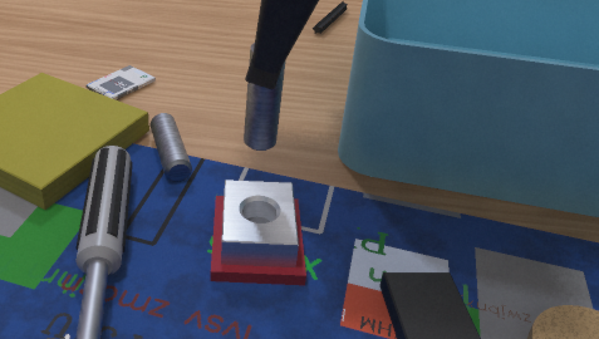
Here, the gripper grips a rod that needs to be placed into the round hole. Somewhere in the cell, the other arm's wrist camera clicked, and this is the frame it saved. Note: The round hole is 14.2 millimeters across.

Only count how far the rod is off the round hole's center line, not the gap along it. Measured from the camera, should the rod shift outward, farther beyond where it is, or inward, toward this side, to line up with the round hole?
Inward
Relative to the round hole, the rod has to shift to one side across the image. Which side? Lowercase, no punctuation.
right
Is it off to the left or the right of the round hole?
left
